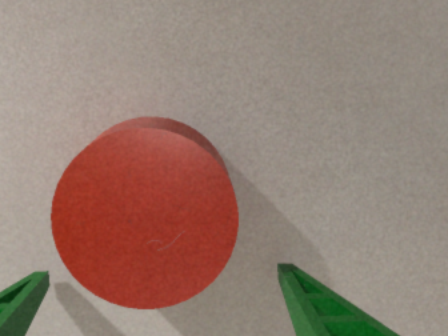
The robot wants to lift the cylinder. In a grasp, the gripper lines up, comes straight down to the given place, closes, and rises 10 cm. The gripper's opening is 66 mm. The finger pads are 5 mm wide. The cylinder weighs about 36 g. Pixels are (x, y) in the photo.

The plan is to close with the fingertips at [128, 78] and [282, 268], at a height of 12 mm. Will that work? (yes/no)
no
